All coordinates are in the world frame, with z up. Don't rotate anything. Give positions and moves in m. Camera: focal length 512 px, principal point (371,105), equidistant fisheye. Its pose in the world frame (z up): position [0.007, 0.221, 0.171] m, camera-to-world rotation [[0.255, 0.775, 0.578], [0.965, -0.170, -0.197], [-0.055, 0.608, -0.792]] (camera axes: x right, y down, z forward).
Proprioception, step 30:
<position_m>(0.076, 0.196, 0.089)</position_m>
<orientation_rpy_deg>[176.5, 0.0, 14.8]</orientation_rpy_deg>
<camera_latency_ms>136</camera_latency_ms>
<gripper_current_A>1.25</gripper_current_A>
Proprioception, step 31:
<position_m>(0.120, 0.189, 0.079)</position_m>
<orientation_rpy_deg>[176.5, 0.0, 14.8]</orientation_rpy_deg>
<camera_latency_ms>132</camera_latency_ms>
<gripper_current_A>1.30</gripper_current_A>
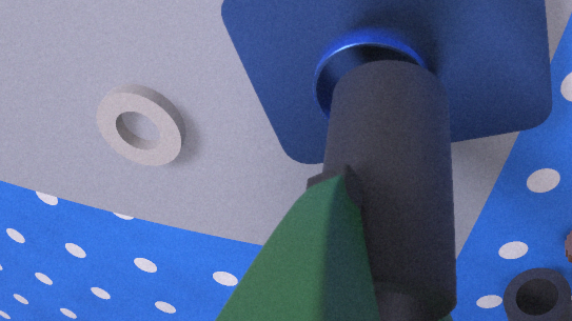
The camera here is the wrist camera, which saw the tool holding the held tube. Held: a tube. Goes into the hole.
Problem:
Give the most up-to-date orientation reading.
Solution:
[176.5, 0.0, 14.8]
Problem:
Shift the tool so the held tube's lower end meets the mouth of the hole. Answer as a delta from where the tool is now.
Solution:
(0.003, -0.008, -0.010)
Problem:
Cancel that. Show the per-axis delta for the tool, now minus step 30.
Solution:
(0.044, -0.007, -0.010)
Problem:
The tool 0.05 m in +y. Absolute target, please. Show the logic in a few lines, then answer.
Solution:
Now at (0.120, 0.189, 0.079)
Move by (0.000, 0.050, 0.000)
x: 0.120 + 0.000 = 0.120
y: 0.189 + 0.050 = 0.239
z: 0.079 + 0.000 = 0.079
Final answer: (0.120, 0.239, 0.079)
